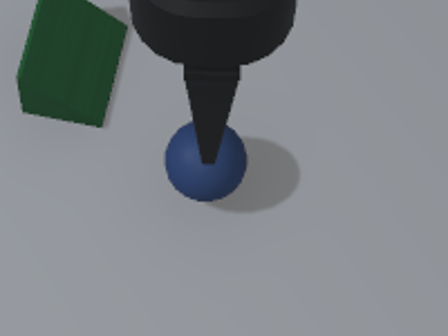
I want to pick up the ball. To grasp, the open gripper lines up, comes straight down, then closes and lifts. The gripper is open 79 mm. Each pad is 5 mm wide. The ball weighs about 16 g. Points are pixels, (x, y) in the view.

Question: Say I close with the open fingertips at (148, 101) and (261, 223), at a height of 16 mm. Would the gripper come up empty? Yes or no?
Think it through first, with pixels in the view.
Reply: Way in: clear.
The fingers overlap it by 22 mm from their tips.
Width at the pads: 37 mm
Once gripped, the pads press on it head-on.
Weight: about 16 g
Center of mass: (205, 160), 0 mm horizontally from the middle of where it's gripped
The pads can hold that.
Answer: No
